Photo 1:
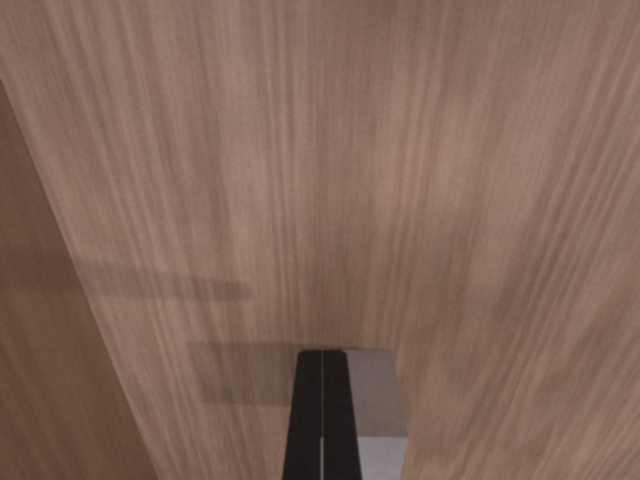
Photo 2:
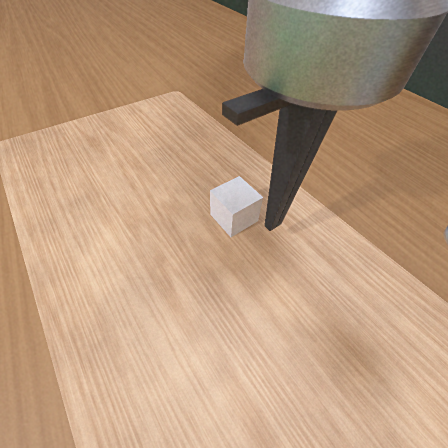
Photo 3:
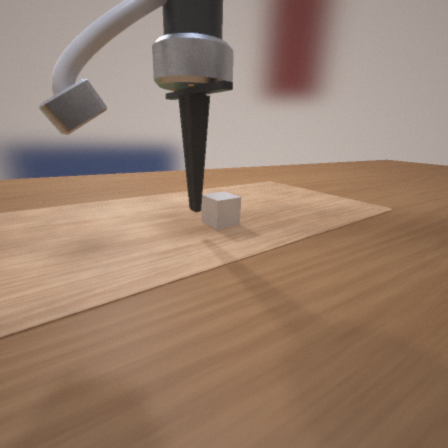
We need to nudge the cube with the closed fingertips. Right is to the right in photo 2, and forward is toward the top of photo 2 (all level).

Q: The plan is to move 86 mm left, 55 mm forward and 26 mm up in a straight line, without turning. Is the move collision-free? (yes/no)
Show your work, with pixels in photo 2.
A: Path of the gripper's tip: (272, 226) to (175, 158)
Height above the table: 24 mm to 50 mm
After 22 mm, a finger hits the cube at (243, 208).
Answer: no
